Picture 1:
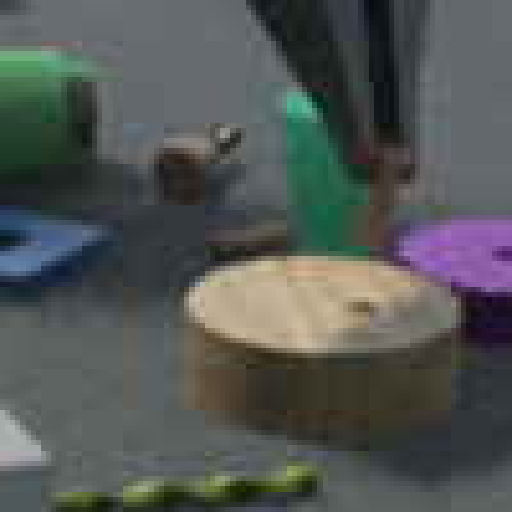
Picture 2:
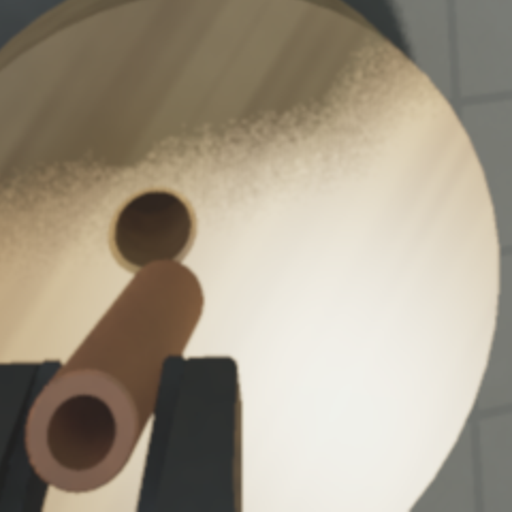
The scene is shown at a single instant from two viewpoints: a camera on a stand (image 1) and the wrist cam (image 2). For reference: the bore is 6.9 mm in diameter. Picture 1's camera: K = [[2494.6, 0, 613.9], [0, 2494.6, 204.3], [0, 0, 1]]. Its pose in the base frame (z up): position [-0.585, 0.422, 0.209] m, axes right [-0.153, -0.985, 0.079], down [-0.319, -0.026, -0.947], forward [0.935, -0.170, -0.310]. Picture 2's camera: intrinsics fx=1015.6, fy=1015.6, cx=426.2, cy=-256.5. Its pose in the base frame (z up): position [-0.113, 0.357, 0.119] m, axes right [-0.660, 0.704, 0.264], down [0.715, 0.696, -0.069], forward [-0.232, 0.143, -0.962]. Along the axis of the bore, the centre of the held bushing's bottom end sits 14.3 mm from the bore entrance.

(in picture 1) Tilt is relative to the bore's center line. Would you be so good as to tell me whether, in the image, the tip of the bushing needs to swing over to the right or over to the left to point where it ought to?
It needs to swing 14.4° over to the right.
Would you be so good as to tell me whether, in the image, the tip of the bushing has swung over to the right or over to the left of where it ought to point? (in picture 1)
It has swung 14.4° over to the left.
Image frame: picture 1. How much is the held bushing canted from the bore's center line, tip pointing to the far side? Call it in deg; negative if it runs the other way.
-4.3
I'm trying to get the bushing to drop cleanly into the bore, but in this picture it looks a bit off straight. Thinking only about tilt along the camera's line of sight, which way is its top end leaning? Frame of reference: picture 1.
Away from the camera
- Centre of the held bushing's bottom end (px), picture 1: (365, 244)
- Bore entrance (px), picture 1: (364, 306)
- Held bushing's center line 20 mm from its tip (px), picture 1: (393, 156)
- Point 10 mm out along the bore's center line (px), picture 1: (366, 262)
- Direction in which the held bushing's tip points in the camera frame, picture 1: [-0.32, 0.93, 0.21]
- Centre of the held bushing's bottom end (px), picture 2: (163, 303)
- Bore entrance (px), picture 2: (153, 231)
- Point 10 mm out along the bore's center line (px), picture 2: (153, 278)
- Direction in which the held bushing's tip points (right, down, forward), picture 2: [-0.04, 0.21, 0.98]
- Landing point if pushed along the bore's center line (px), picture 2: (161, 231)
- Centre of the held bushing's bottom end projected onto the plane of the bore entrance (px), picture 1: (361, 307)
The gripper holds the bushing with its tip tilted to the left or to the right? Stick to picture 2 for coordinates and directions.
The tip is tilted to the right.
